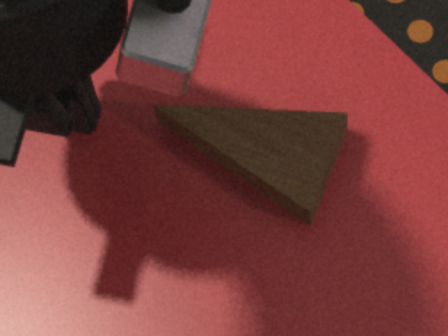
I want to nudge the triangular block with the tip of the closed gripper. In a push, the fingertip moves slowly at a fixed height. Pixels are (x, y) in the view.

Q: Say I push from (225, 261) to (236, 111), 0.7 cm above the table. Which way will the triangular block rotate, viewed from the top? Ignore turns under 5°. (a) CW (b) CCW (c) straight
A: a
